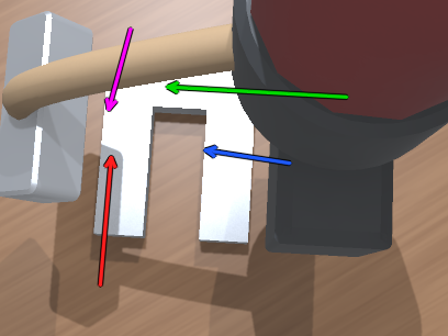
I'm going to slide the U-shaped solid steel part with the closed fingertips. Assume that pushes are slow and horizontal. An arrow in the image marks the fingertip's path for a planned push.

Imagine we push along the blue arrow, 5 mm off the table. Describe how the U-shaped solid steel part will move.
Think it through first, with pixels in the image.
The push goes from (289, 163) to (206, 150).
In the image, it goes mostly left.
The center of mass is at (178, 142).
The push's line passes through the center of mass.
Pushing left, through the center of mass, slides it with almost no turn.
Answer: It slides along with almost no turn.
